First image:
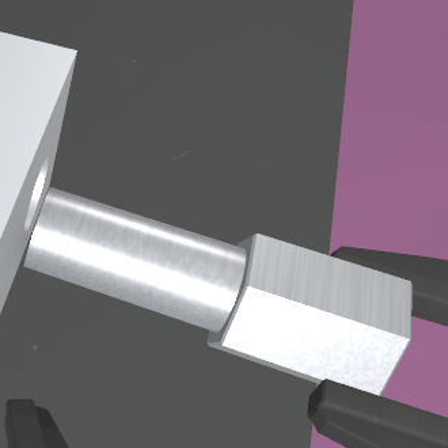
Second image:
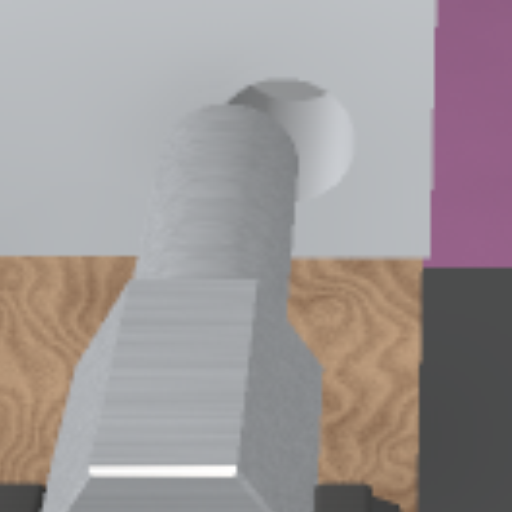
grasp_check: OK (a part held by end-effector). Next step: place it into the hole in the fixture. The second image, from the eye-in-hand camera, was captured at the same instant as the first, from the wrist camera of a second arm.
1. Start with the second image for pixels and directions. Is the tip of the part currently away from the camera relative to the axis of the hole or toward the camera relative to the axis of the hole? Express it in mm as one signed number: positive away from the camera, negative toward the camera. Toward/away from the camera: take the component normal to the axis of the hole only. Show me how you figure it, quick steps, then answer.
The second image: tip at (229, 163), hole at (284, 141)
The first image: tip at (37, 227), hole at (36, 194)
Let g be the gap along the axis, d the offset away from the second image's camera, and s the offset to the right in the second image
s ≈ -7.0 mm
In the second image it looks 3.7 mm out along the axis: 0.49 g + 0.87 d + 0.03 s = 3.7
In the first image it looks 2.2 mm out along the axis: 1.0 g + 0.06 d + 0.07 s = 2.2
Solving: g = 2.5 mm, d = 3.1 mm
Answer: 3.1

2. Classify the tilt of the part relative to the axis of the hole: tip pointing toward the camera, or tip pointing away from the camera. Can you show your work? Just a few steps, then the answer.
If it were straight, the part would be seen about 31° from end-on
It's seen about 33° from end-on
Its tail end leans 33 - 31 = 2° away from the camera, so its tip points toward the camera
Answer: toward
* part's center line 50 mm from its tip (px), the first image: (266, 302)
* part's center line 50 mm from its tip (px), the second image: (193, 409)
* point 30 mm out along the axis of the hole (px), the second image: (271, 265)
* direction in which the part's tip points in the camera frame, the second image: [0.00, -0.49, 0.87]
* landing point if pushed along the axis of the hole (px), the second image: (230, 154)
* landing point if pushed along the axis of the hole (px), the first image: (26, 223)
